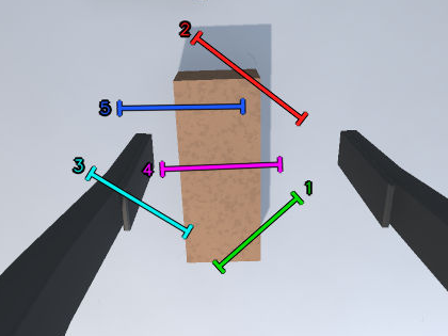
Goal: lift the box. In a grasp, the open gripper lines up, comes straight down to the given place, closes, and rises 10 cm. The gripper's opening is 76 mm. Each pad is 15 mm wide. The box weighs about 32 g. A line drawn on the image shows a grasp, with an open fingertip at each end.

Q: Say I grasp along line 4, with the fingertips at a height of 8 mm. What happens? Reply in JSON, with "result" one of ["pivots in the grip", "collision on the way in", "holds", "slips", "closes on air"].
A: {"result": "holds"}
